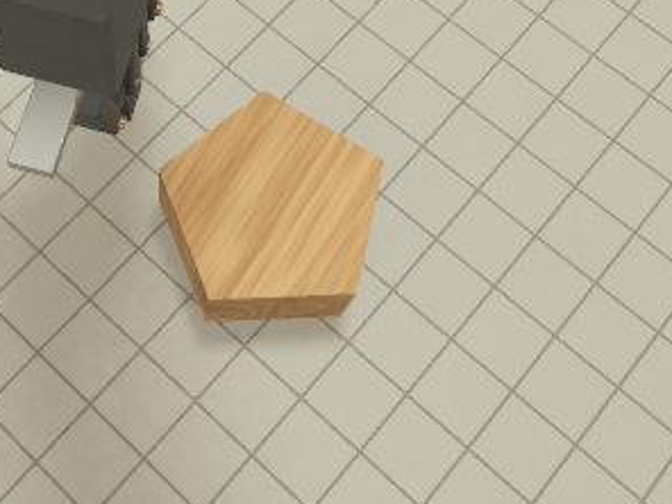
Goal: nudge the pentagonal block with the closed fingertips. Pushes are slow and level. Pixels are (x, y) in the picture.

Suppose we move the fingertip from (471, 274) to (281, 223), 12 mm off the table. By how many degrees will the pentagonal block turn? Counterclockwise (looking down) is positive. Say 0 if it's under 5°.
0

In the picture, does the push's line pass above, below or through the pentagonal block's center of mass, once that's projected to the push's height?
Through it

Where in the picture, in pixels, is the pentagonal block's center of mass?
(269, 215)

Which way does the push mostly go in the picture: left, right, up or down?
left
